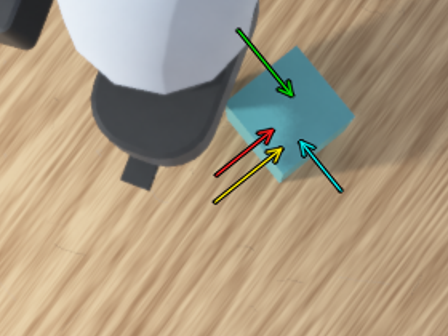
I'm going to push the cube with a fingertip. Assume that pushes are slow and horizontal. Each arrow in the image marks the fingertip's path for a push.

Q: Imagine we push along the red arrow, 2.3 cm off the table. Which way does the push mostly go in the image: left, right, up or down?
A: right

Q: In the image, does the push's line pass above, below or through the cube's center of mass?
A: Through it

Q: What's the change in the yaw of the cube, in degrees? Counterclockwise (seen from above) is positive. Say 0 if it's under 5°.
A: 0
